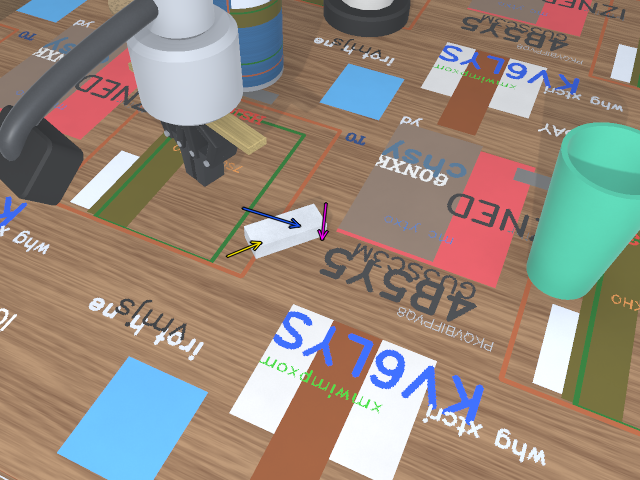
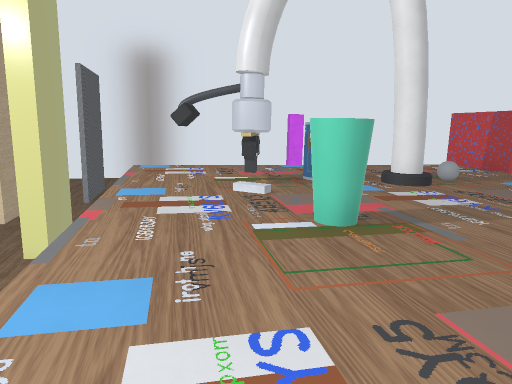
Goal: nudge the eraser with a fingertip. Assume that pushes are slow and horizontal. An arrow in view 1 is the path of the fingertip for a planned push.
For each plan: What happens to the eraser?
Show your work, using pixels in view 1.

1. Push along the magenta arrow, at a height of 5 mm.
Center of mass: [285, 230]
Path: [325, 203] to [322, 238]
Looking along the push, its line passes 27 mm left of the center of mass.
Pushing on the left turns it clockwise.
Answer: It slides, and turns clockwise by about 40° (seen from above).
